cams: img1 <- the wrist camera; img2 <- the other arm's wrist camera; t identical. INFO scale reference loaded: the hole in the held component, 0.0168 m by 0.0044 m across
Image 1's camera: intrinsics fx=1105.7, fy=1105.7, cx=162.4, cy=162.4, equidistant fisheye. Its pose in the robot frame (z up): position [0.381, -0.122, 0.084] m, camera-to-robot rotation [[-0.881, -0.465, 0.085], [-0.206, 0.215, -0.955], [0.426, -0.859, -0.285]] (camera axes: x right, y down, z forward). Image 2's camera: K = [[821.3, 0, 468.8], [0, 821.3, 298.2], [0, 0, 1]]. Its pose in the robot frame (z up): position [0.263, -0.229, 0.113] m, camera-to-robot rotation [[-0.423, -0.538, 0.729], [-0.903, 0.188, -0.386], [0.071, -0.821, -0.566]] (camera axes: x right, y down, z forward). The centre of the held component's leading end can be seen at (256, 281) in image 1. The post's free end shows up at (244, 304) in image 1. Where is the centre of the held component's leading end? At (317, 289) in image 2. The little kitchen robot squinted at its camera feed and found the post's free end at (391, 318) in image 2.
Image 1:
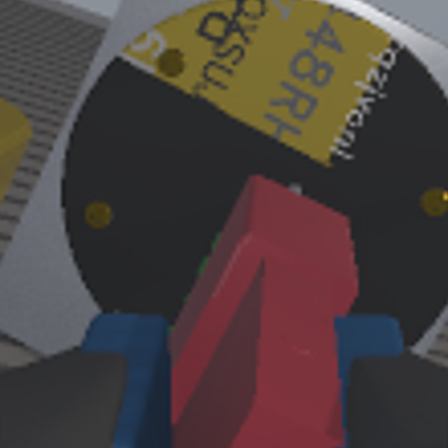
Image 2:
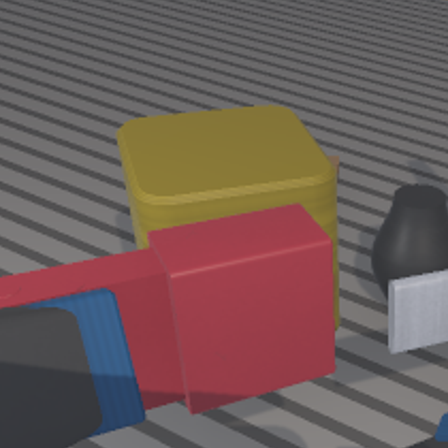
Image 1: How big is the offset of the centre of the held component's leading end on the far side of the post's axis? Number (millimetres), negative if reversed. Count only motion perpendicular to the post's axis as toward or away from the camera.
-9
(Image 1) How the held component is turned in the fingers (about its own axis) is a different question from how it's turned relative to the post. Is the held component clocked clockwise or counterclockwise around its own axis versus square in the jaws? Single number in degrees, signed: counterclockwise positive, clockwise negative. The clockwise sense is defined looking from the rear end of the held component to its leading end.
-26.1
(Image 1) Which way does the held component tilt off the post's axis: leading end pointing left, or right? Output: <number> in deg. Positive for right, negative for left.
-5.9
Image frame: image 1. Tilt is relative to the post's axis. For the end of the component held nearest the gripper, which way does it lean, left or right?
right
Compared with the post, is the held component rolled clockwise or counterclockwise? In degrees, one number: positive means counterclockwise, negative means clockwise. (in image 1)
1.0
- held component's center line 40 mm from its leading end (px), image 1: (244, 424)
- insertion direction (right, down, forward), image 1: [0.21, -0.21, 0.95]
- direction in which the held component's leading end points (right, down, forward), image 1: [0.11, -0.25, 0.96]
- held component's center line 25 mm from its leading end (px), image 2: (165, 326)
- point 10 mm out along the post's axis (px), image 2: (337, 329)
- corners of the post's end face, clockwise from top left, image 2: (388, 278), (395, 287), (393, 356), (387, 346)
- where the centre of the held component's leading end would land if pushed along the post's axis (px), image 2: (390, 275)
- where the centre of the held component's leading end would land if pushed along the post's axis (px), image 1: (268, 252)
